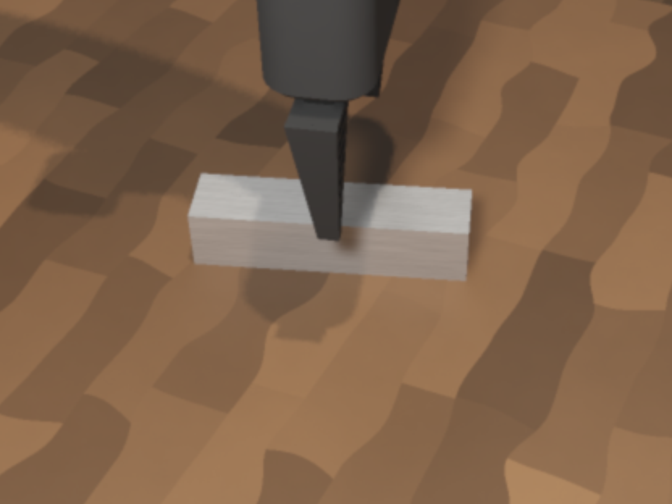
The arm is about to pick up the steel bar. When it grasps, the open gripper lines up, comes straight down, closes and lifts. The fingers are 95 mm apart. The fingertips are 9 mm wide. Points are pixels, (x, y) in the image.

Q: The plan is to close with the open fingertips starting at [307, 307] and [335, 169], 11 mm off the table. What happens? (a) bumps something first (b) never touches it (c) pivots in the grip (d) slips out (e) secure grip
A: e
